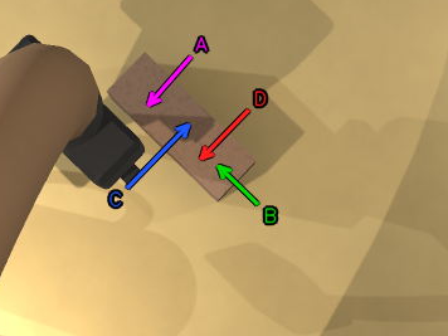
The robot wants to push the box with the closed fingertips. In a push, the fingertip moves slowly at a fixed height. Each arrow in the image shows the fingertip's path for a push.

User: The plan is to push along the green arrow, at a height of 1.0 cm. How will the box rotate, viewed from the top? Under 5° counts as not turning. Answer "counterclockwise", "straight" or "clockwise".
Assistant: straight
